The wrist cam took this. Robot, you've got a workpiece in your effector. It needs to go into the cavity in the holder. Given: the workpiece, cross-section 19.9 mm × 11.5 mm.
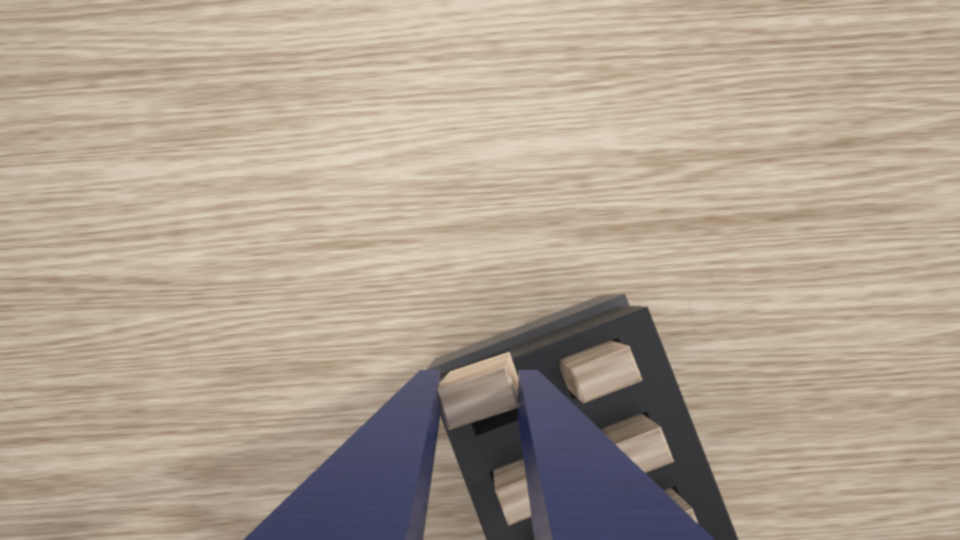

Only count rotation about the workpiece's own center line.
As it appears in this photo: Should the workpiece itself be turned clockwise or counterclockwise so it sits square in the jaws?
clockwise
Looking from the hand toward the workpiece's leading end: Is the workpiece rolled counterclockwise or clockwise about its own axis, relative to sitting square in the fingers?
counterclockwise
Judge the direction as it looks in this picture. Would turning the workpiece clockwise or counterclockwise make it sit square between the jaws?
clockwise
